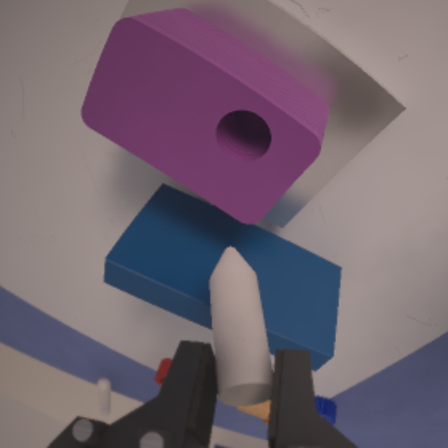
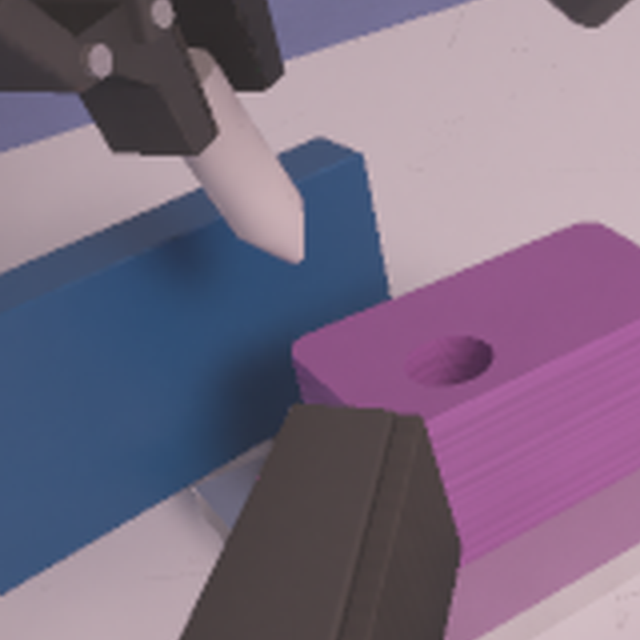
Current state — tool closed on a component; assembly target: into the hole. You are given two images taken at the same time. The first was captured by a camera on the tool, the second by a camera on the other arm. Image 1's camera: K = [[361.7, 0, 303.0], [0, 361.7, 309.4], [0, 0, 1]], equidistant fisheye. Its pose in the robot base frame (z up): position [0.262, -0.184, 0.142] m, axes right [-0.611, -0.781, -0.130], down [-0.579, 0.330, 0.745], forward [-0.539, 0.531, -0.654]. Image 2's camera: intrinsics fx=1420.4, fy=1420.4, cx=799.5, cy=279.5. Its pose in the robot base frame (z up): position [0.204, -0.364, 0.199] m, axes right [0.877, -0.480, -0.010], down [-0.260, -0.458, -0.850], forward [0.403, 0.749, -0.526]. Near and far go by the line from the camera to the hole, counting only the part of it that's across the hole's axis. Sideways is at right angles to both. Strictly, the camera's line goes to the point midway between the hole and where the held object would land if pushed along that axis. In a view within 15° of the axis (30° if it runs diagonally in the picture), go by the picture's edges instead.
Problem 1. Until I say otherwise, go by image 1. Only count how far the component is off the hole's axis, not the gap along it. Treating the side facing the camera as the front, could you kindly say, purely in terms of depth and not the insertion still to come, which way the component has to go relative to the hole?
Toward the front
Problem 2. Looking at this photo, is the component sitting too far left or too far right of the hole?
It's sitting too far right.
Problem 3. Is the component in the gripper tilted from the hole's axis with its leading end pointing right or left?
left
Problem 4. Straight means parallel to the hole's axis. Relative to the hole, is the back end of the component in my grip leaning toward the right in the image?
Yes
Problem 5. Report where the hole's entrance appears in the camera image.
[243, 136]
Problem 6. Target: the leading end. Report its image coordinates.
[230, 250]
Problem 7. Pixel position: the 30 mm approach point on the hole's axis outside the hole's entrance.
[208, 185]
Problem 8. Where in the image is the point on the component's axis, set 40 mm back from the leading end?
[244, 374]
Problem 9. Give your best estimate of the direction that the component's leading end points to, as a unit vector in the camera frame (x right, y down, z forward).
[-0.20, -0.80, 0.56]
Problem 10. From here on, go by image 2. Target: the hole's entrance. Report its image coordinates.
[449, 360]
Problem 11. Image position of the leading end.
[296, 256]
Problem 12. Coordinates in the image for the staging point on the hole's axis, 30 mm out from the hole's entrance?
[425, 223]
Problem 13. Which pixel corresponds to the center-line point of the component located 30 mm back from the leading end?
[219, 142]
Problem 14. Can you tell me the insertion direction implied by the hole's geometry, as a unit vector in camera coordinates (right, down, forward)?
[0.01, 0.85, 0.53]
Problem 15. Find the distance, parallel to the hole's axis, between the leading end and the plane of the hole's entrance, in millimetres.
19.8 mm
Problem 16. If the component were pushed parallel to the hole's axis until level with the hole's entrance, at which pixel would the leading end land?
[316, 344]
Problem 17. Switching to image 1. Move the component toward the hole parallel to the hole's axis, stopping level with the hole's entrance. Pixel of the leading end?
[246, 213]
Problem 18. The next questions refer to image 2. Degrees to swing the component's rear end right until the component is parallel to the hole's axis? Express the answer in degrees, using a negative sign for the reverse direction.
15
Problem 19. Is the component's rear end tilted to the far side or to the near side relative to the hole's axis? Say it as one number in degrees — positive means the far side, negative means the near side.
-14
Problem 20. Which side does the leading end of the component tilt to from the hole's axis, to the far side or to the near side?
far side
